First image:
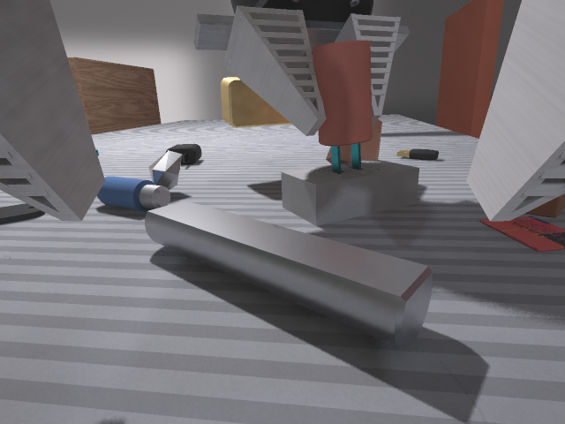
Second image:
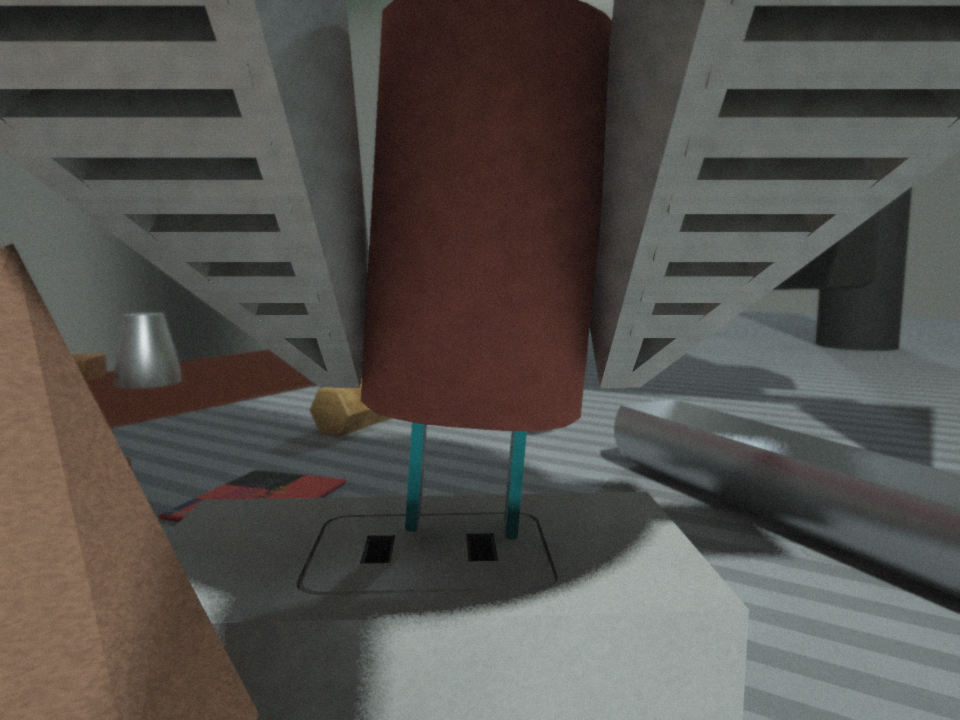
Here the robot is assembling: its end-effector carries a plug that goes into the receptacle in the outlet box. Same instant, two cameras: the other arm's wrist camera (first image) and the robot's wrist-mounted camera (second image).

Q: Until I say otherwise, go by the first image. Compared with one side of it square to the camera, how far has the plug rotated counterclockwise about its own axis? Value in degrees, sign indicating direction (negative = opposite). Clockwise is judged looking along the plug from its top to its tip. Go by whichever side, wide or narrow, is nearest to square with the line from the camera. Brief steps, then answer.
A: Across its tip, its midline runs from (335,173) to (357,168)
Square to the camera, that would run from (333,171) to (360,169)
So it's rolled about 34° counterclockwise
Final answer: 34

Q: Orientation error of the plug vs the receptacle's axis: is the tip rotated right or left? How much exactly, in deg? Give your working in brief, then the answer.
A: Tip at (346,170)
50 mm back along its center line: (342,71)
If it were straight, that would be at (348,70)
The difference has a component of 6.5 px left
At about 2.07 px/mm, that's 6.5 / 2.07 = 3.1 mm
Its top leans asin(3.1 / 50) = 4° that way, so its tip points right
Final answer: Right, 4°

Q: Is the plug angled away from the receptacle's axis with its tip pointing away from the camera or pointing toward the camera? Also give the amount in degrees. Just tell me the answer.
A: Away, 3°

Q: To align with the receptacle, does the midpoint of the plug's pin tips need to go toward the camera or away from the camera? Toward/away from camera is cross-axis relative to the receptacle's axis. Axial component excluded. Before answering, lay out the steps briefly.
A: The first image: tip at (346,170), receptacle at (347,169)
The second image: tip at (461,527), receptacle at (430,547)
Let g be the gap along the axis, d the offset away from the first image's camera, and s the offset to the right in the first image
s ≈ -0.4 mm
In the first image it looks -0.5 mm out along the axis: 0.98 g + 0.2 d = -0.5
In the second image it looks 4.1 mm across the axis (right is positive): -0.63 d - 0.78 s = 4.1
Solving: g = 0.7 mm, d = -6.0 mm
Final answer: Away

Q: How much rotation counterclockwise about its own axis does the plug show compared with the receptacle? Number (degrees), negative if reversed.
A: -3

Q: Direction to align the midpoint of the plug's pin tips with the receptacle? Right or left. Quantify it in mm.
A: Right, 0.4 mm
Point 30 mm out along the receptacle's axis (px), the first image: (348,113)
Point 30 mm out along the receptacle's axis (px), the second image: (426,304)
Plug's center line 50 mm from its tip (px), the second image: (492,130)
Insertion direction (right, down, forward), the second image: [0.00, 0.99, 0.14]
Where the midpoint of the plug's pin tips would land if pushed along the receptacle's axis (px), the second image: (461,532)
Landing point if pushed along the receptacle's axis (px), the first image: (346,171)
